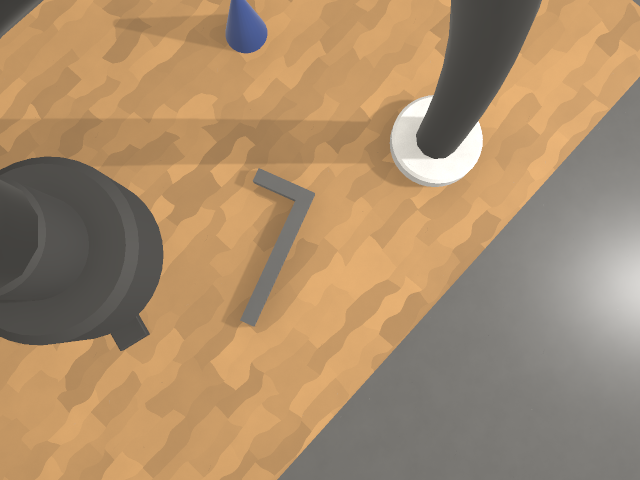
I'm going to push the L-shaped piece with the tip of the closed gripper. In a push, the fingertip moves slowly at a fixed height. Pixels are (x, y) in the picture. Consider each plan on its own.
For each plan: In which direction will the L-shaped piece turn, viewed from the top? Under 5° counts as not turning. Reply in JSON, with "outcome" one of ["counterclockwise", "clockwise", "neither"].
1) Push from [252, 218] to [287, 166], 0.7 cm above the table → {"outcome": "clockwise"}
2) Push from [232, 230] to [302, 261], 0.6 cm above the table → {"outcome": "counterclockwise"}
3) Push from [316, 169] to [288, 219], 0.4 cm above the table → {"outcome": "neither"}
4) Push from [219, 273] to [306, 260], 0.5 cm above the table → {"outcome": "counterclockwise"}
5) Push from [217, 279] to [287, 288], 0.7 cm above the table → {"outcome": "counterclockwise"}
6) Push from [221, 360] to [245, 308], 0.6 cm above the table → {"outcome": "neither"}
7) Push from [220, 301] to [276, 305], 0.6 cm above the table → {"outcome": "counterclockwise"}
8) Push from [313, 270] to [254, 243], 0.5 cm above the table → {"outcome": "clockwise"}
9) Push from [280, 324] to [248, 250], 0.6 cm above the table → {"outcome": "clockwise"}
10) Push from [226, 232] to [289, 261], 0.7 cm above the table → {"outcome": "counterclockwise"}
